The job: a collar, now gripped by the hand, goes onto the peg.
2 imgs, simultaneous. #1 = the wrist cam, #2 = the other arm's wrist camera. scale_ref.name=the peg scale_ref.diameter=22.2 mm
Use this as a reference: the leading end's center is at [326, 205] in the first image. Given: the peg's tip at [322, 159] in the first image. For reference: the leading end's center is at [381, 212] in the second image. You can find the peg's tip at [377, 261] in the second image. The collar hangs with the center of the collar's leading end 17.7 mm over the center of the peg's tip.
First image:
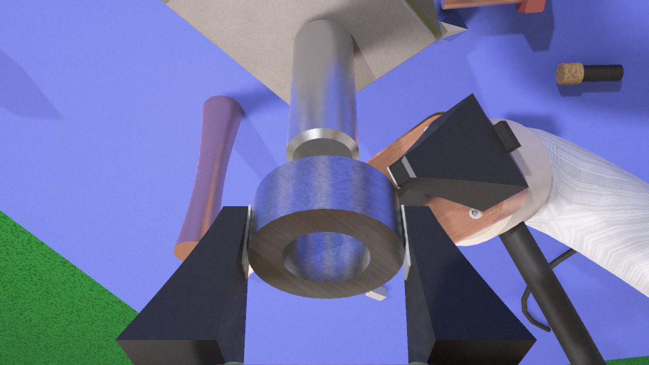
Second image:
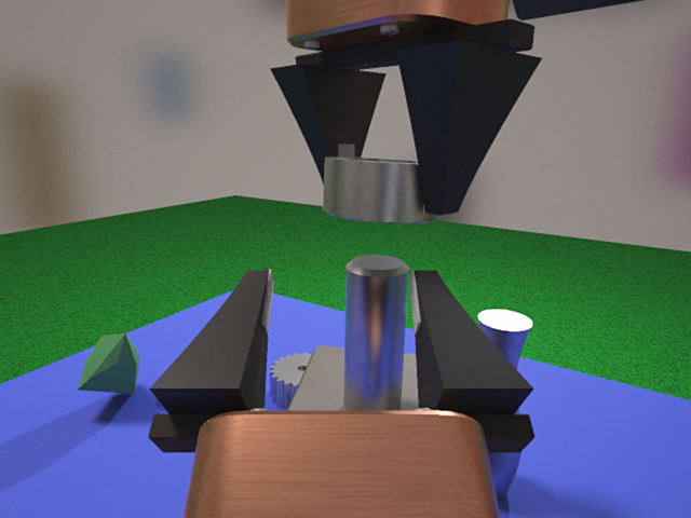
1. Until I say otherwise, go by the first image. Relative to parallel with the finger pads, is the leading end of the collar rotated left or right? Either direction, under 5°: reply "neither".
neither
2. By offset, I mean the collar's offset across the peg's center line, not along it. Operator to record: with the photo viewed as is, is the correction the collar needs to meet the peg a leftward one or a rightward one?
Leftward
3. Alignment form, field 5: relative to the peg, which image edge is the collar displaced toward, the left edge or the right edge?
Right edge
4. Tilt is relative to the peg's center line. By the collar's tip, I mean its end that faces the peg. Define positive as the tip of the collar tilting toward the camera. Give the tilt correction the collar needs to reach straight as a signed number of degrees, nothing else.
2.7
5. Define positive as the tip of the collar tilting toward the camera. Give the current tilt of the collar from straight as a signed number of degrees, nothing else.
-2.7
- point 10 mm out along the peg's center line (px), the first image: [322, 184]
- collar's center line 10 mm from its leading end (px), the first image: [326, 234]
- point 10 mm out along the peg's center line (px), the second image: [378, 234]
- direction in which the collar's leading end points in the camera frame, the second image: [-0.05, 0.97, 0.23]
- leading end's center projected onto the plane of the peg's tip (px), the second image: [379, 262]
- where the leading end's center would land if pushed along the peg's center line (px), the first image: [326, 159]
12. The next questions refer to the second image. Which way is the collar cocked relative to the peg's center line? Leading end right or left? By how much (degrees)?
1.8° left
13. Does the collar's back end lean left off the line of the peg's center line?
no
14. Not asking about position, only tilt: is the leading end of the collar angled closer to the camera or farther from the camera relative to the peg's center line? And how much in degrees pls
2.1° closer
